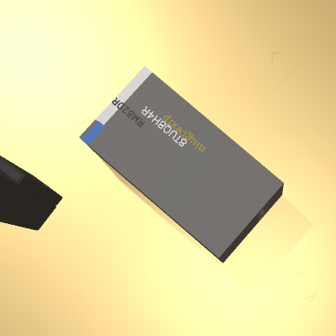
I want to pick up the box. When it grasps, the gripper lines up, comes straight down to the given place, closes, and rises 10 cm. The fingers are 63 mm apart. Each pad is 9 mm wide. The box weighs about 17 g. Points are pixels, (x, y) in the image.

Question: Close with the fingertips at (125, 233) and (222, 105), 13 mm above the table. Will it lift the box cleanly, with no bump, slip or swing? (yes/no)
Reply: yes
